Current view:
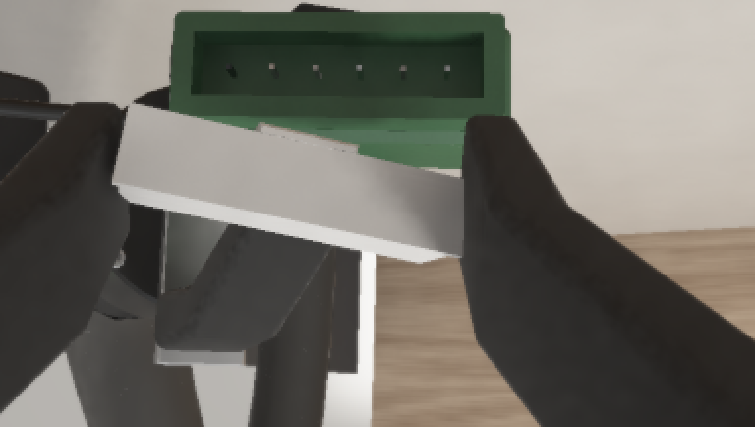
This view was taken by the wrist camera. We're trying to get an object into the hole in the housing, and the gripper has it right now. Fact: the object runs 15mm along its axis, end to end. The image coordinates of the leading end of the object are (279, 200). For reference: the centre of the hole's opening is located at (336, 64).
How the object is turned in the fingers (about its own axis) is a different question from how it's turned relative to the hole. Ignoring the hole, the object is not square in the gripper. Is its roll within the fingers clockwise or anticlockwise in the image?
Clockwise

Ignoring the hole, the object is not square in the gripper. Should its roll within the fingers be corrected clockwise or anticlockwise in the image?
Anticlockwise

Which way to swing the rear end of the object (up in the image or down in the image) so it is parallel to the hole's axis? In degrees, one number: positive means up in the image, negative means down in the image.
1

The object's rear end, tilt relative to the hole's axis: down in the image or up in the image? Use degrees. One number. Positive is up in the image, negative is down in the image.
-1

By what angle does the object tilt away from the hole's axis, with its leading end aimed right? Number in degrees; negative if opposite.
-17

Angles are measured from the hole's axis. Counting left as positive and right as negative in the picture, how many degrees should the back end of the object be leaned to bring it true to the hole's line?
17°

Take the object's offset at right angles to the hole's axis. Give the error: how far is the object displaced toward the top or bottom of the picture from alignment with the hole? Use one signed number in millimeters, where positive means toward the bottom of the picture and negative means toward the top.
+19.4 mm

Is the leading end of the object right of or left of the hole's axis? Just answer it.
Left

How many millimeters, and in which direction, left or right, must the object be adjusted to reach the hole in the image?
6.7 mm, right

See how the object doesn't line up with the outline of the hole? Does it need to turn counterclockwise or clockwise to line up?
counterclockwise

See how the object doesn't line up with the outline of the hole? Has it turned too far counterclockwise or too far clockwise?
clockwise
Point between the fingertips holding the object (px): (293, 178)
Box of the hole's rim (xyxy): [190, 31, 484, 98]
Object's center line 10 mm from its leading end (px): (292, 188)
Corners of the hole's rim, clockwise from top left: (194, 31), (484, 32), (483, 98), (190, 95)
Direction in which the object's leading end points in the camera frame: [-0.21, 0.13, 0.97]
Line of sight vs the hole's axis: 17°
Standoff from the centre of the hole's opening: 5.9 mm
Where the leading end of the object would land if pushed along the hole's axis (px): (285, 206)
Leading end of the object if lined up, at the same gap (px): (332, 51)
